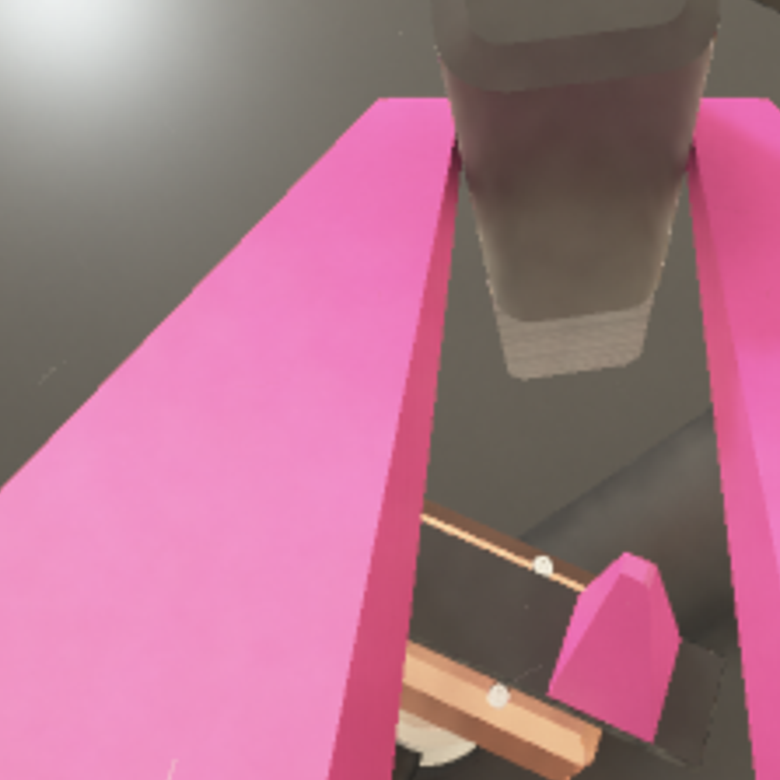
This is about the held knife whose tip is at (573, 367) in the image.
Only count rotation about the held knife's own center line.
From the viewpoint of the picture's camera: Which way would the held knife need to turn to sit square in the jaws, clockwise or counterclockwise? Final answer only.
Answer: clockwise

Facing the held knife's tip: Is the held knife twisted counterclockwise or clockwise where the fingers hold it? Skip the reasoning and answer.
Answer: clockwise
